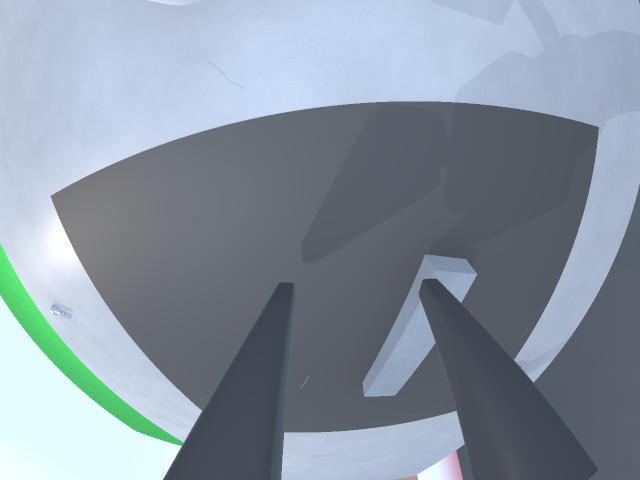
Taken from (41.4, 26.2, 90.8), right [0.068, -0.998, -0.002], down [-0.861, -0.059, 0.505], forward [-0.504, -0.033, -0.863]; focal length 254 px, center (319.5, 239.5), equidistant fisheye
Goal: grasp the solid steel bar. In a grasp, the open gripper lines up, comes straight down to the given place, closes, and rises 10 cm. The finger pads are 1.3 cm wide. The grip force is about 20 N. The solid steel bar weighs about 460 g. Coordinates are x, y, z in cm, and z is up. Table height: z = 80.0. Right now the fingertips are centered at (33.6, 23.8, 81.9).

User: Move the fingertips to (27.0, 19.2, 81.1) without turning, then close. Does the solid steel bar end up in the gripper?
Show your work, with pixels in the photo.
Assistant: Open fingertips: (363, 356) and (444, 348)
Their height above the table: 1.1 cm
Way in: clear.
The fingers overlap it by 0.3 cm from their tips.
Width at the pads: 3.0 cm
Once gripped, the pads press on it about 10° from head-on.
Weight: about 460 g
Center of mass: (408, 344), 0.5 cm horizontally from the middle of where it's gripped
The pads can hold that.
Answer: Yes.

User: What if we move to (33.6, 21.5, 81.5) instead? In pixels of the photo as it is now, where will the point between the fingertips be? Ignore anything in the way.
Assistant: (402, 285)

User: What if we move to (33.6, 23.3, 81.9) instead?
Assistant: (368, 290)

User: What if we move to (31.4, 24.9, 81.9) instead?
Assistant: (332, 320)
